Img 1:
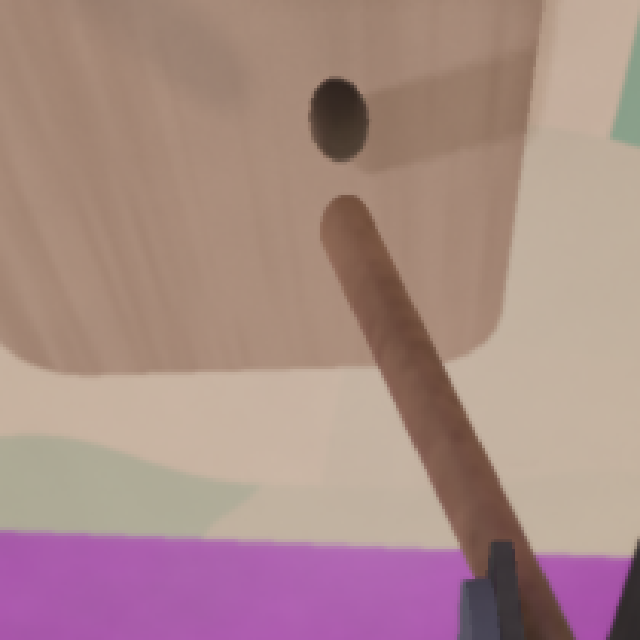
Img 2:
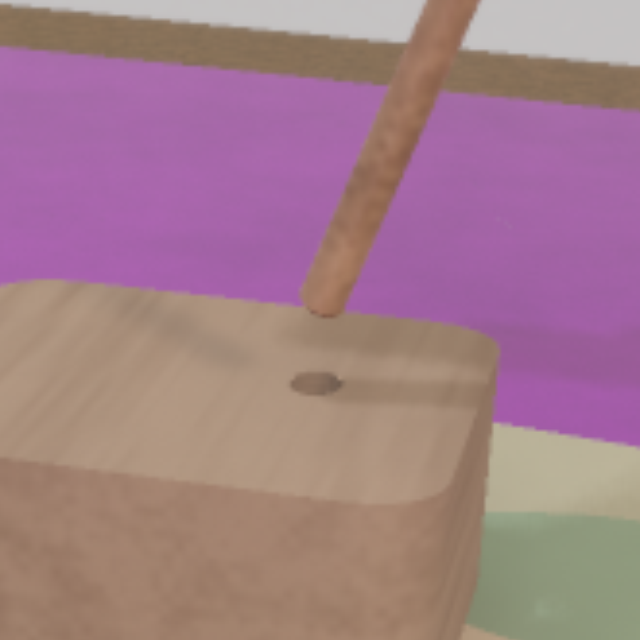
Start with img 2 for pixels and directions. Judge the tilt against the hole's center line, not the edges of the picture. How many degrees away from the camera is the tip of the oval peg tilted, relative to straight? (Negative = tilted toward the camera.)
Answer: 2°
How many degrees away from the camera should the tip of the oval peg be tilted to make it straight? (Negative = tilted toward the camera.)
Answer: -2°
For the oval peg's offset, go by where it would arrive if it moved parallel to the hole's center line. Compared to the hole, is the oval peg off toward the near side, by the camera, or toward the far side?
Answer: Toward the near side, 3.7 mm.
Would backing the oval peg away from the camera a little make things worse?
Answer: No
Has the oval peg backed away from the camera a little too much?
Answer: No
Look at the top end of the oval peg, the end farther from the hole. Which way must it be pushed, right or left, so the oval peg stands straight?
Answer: Left
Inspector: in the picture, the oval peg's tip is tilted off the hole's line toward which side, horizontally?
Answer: Left
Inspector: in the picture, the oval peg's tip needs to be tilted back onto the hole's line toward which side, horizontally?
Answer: Right
